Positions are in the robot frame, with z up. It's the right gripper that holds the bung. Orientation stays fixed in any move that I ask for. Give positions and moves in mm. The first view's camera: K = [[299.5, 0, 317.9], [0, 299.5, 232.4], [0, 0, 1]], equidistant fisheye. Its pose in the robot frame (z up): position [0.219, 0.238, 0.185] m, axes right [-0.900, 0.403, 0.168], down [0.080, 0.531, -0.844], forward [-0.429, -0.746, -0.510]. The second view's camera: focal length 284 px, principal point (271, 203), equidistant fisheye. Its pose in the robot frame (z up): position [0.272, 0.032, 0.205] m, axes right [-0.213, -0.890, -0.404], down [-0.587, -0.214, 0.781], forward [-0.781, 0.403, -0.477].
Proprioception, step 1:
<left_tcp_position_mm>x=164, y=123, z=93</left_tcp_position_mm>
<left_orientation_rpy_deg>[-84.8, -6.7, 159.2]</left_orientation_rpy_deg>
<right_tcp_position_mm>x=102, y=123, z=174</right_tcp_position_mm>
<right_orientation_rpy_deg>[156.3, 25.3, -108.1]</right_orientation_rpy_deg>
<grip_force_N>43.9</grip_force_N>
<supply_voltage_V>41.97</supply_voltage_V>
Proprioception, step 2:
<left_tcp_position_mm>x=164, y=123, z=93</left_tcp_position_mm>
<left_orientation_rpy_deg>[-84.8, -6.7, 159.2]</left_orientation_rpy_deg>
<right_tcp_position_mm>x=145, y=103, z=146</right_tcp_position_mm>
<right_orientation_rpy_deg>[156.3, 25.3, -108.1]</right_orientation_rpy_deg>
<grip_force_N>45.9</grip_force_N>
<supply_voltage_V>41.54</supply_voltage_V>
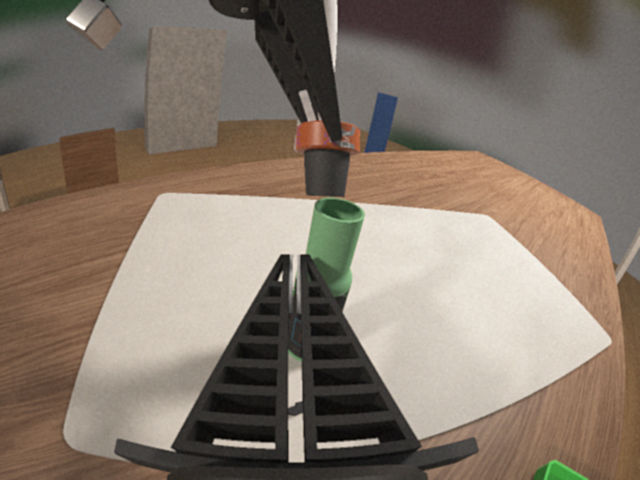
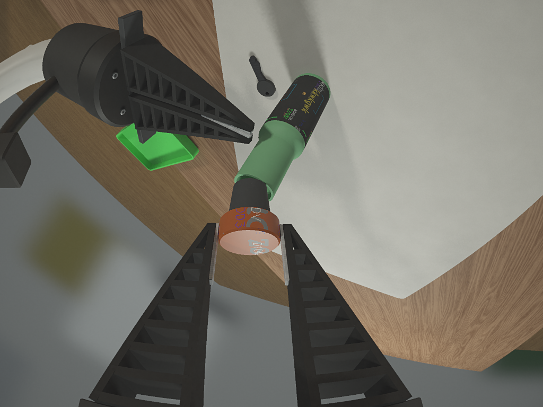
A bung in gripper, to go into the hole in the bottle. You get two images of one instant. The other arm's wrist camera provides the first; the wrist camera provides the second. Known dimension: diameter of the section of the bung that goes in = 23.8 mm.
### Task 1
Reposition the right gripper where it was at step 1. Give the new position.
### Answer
x=102, y=123, z=174
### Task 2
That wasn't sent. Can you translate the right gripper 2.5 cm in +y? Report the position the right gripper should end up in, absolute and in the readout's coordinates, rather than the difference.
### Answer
x=145, y=128, z=146
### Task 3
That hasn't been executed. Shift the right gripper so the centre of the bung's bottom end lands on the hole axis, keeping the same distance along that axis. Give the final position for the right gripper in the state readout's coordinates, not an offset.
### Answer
x=136, y=106, z=146
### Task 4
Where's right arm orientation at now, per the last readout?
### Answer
[156.3, 25.3, -108.1]
